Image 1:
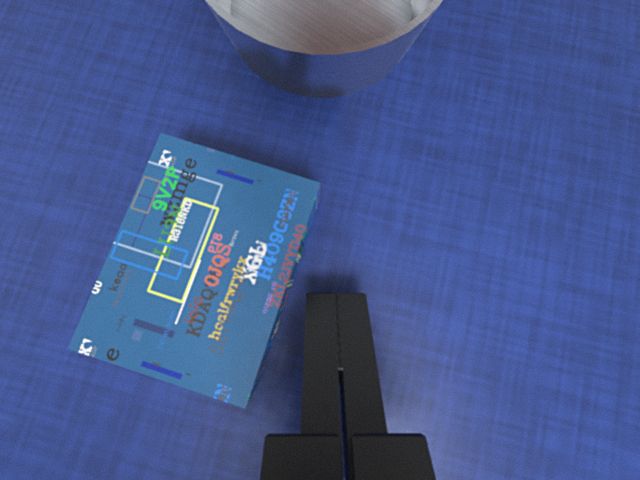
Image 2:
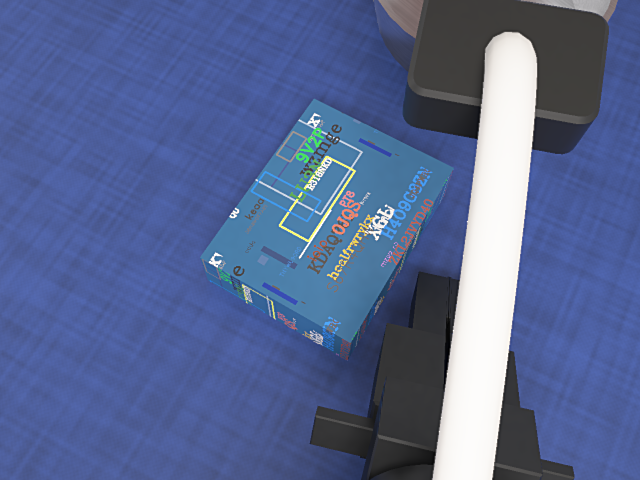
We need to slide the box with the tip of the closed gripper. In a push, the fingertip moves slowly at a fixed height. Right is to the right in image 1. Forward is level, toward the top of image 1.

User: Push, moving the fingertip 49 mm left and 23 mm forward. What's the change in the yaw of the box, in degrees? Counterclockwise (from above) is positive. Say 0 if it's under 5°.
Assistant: 10

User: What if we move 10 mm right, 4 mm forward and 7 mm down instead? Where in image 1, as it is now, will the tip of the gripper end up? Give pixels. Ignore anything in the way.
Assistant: (352, 293)

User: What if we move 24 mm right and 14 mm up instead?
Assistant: (387, 304)
